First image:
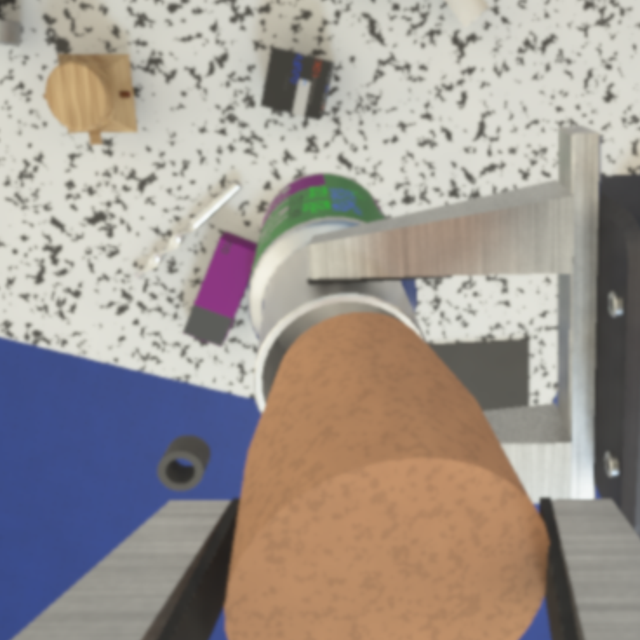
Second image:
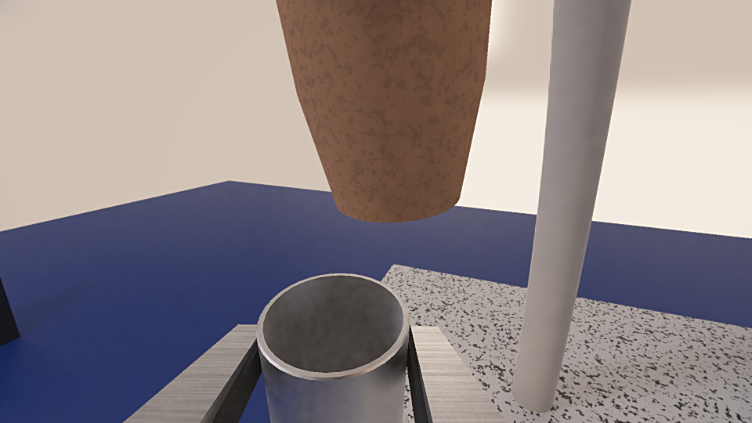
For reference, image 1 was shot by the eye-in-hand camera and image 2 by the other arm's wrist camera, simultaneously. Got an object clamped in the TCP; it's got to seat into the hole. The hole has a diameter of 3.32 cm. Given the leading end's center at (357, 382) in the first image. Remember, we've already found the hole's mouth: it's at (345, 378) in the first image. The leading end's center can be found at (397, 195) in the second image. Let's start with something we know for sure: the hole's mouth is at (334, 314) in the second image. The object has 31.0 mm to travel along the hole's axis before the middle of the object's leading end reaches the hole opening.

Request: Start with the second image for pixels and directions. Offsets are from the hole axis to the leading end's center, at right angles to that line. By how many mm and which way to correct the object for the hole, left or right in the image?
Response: 14 mm left

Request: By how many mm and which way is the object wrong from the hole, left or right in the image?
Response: 14 mm right

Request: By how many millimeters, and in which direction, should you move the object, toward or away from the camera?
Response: 1 mm away from the camera

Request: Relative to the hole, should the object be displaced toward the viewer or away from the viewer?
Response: Away from the viewer

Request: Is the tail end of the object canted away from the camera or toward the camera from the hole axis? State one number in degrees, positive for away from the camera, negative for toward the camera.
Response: -1

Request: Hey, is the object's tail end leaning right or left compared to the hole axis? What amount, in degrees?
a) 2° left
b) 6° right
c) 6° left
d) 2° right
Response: c

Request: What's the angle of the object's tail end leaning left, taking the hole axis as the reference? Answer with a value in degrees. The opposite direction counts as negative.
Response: 6

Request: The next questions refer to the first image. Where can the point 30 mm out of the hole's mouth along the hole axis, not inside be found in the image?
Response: (357, 457)

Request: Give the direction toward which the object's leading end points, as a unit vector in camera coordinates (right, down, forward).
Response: [-0.25, -0.34, 0.91]

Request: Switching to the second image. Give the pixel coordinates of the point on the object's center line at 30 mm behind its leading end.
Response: (385, 26)

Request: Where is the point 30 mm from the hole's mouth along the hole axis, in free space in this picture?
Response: (330, 198)

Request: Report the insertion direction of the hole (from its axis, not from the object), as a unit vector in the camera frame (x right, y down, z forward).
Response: [-0.02, 0.92, 0.39]

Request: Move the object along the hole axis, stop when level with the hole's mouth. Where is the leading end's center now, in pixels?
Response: (391, 317)

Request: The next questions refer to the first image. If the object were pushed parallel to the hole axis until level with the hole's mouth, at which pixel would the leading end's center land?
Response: (345, 315)
